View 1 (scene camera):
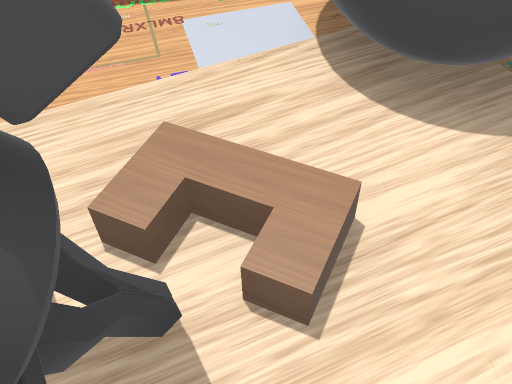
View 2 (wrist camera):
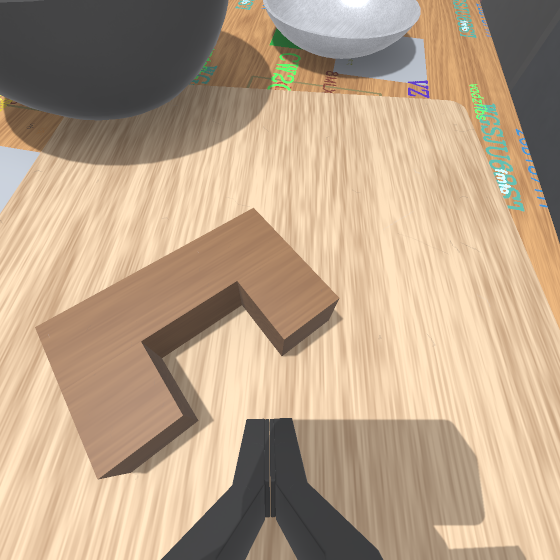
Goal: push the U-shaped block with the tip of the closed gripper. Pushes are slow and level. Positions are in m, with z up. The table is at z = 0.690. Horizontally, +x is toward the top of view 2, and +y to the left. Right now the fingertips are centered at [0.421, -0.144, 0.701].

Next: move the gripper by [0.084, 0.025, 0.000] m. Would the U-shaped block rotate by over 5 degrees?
Yes.

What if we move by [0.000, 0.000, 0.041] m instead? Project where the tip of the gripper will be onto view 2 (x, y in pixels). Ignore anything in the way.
[269, 428]

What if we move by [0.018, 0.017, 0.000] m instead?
[226, 384]

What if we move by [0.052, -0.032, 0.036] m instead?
[362, 266]

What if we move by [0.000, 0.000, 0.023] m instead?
[269, 431]

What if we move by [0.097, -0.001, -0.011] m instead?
[274, 239]

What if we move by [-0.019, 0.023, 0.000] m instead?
[200, 498]

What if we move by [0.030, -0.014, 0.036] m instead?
[315, 323]
